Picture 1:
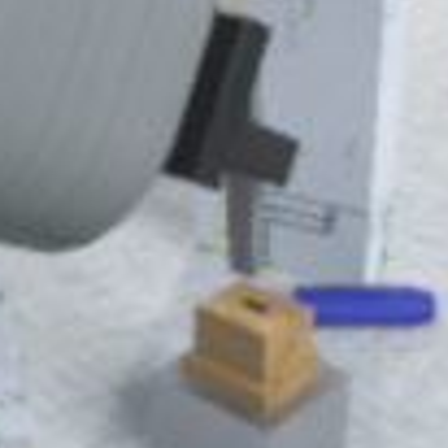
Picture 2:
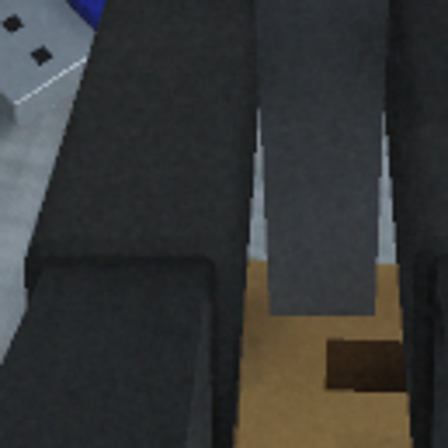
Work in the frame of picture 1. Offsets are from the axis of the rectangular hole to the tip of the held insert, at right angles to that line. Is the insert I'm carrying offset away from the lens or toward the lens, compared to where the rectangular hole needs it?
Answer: It's offset away from the lens.
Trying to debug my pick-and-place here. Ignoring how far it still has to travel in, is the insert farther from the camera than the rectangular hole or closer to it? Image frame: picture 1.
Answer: Farther
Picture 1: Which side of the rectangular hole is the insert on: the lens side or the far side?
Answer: the far side
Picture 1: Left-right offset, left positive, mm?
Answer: 2.0 mm
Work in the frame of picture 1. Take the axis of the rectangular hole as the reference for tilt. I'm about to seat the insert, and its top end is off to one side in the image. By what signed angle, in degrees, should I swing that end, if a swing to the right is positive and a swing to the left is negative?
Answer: 2°
